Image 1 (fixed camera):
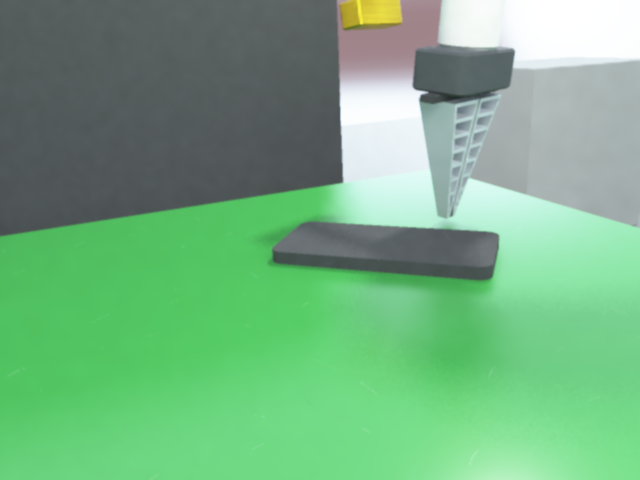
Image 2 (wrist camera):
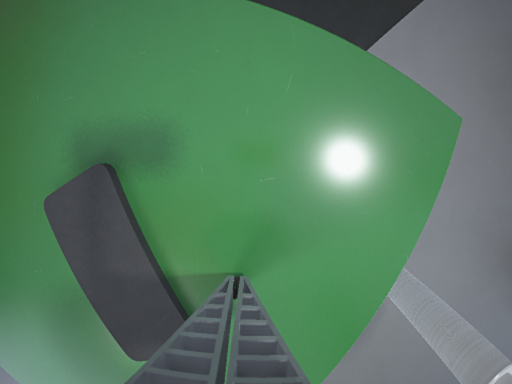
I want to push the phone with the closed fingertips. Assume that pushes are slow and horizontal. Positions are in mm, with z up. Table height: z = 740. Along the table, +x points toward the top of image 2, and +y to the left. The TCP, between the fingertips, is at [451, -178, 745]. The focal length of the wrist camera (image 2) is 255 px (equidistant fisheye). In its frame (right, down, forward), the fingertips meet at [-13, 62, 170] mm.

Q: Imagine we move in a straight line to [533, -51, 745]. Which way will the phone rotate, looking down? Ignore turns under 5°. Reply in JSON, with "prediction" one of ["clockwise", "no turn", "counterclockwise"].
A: {"prediction": "counterclockwise"}
